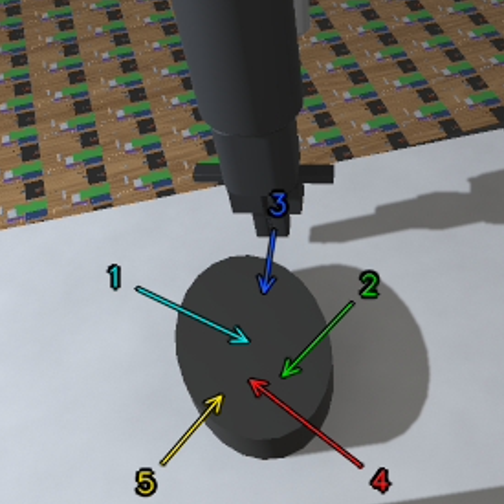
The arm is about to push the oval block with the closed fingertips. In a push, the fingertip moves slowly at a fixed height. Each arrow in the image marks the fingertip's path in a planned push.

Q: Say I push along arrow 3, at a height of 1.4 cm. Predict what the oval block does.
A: It slides along with almost no turn.
